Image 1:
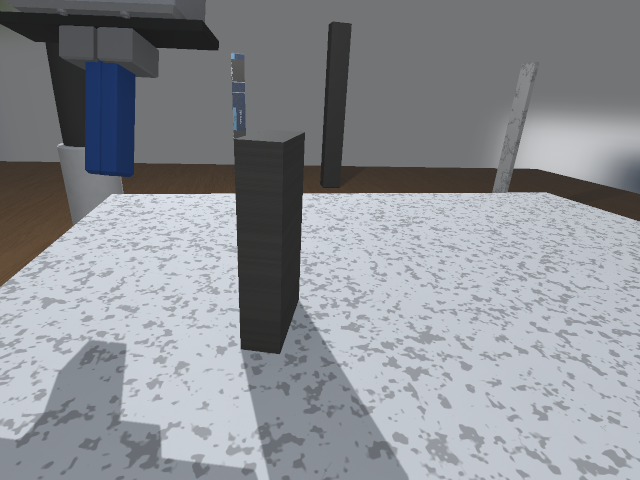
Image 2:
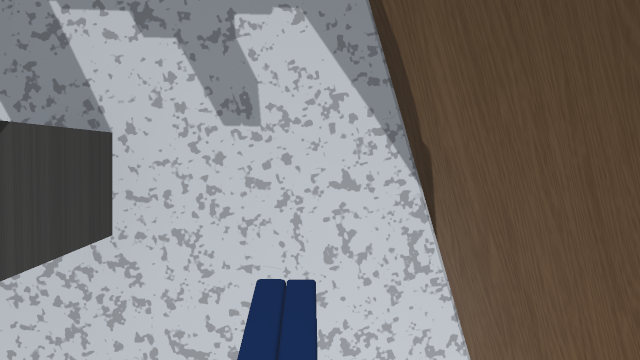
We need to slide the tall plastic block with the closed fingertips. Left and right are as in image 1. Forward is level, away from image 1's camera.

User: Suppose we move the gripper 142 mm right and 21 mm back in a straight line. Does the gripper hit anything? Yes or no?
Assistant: Yes
